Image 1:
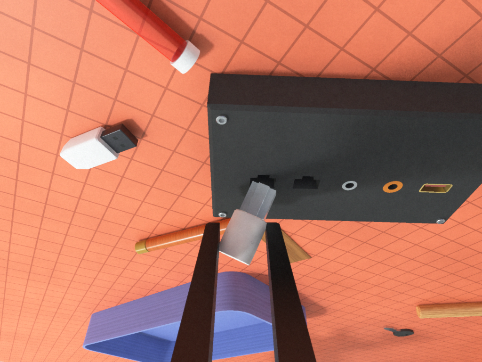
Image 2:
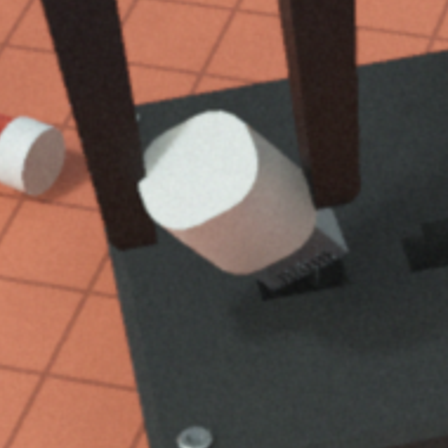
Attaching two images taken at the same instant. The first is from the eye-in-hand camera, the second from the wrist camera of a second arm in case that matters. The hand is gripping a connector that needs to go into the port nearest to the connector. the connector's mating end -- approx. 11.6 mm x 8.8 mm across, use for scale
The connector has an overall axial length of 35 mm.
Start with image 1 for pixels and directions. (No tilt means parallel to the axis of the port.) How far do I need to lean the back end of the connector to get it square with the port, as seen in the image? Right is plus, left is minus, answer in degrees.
26°

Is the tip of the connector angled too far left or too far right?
Too far right

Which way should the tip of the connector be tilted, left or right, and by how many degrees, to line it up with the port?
Left, 26 degrees

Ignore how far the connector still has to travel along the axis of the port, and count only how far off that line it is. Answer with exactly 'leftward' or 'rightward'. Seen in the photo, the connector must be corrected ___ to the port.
leftward

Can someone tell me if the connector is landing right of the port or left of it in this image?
It's landing right of it.

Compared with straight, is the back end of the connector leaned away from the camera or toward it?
Away from the camera

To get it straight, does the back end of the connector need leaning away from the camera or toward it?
Toward the camera

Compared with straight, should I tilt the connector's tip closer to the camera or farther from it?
Farther from the camera.

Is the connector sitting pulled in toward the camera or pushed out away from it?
Pulled in toward the camera, 1 mm.

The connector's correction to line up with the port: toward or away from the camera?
Away
